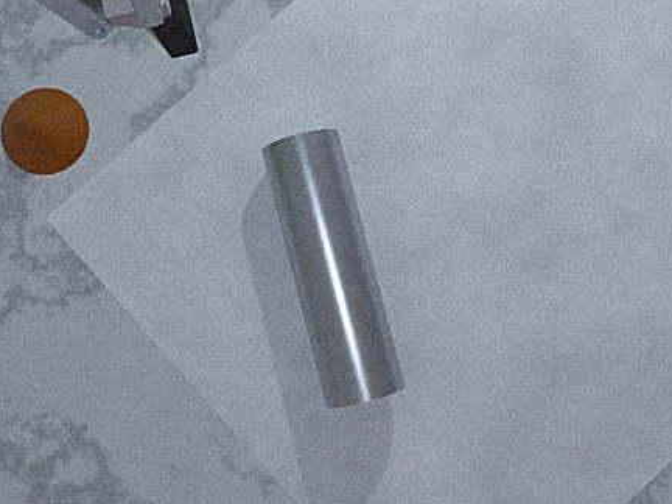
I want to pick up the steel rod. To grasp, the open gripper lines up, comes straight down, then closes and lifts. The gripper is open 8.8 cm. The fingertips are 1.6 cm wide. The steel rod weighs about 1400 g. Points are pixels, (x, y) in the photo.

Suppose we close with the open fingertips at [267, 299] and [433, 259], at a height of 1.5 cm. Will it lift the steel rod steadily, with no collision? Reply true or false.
true
